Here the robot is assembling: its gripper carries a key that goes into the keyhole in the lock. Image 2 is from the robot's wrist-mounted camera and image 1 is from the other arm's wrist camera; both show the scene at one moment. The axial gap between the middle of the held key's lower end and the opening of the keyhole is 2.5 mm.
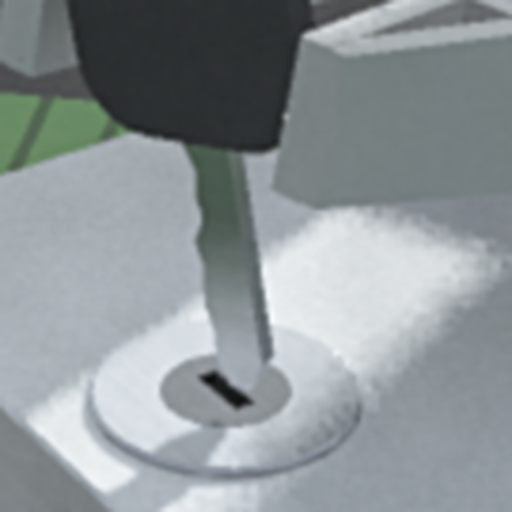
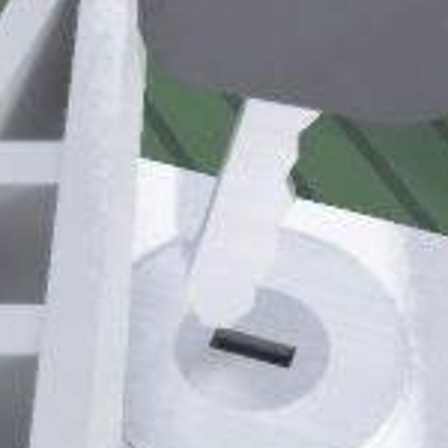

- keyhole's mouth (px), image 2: (252, 347)
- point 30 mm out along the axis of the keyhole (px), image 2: (269, 65)
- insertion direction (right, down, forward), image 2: [-0.05, 0.82, 0.56]
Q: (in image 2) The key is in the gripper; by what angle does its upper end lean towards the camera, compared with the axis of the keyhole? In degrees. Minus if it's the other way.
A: -1
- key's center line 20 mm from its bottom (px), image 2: (278, 137)
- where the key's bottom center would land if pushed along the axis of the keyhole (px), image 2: (214, 338)
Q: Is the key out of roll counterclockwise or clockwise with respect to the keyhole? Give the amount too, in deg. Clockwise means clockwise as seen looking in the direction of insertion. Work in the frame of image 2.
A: 17° counterclockwise
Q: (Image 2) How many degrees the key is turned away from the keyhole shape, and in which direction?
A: 17° counterclockwise
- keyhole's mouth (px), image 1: (225, 390)
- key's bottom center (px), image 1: (246, 383)
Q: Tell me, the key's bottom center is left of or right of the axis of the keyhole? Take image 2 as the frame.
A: left
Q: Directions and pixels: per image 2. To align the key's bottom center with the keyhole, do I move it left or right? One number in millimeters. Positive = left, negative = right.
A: -3.1
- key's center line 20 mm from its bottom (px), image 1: (214, 185)
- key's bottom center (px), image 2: (215, 317)
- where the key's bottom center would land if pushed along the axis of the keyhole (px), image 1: (245, 405)
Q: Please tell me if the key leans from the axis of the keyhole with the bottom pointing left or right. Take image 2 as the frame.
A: left
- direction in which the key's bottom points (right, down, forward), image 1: [0.21, 0.86, 0.46]
